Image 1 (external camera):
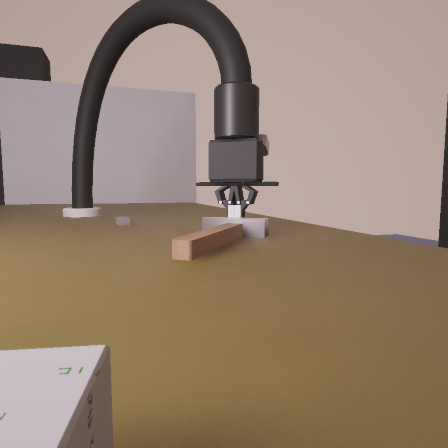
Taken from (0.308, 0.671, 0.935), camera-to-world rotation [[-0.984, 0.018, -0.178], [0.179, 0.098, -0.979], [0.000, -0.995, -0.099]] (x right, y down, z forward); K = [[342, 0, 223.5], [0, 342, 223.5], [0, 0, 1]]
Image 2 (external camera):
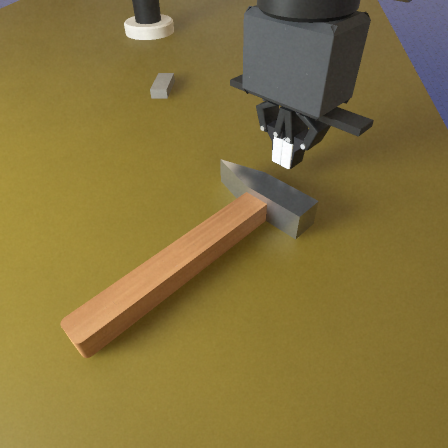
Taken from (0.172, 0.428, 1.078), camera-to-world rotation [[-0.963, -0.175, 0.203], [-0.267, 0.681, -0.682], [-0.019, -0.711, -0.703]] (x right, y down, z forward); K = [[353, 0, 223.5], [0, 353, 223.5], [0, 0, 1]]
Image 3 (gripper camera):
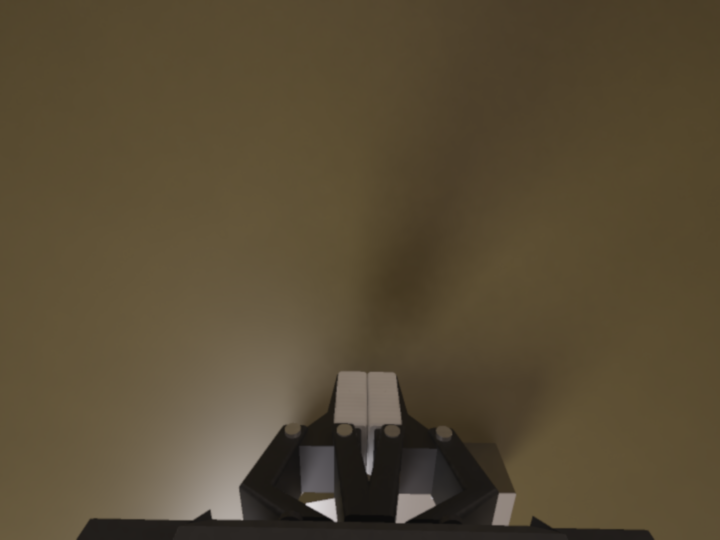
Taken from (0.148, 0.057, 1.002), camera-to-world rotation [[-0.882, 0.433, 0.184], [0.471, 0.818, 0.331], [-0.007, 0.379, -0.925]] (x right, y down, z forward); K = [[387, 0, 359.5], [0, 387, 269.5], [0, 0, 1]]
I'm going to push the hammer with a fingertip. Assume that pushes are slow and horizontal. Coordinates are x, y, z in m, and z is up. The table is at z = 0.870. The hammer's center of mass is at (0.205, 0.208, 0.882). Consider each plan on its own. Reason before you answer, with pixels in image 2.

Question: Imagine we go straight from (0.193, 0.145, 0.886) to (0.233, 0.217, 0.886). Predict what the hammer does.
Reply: Center of mass: (260, 204)
Path: (287, 160) to (224, 202)
Looking along the push, its line passes 0.020 m right of the center of mass.
Pushing on the right turns it counterclockwise.
Answer: It slides, and turns counterclockwise by about 50° (seen from above).

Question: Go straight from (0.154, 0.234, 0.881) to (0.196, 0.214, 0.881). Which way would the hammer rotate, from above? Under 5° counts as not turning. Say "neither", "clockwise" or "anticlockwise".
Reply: Center of mass: (260, 204)
Path: (320, 238) to (270, 211)
Looking along the push, its line passes 0.002 m left of the center of mass.
That leaves almost no lever to turn it.
Answer: neither
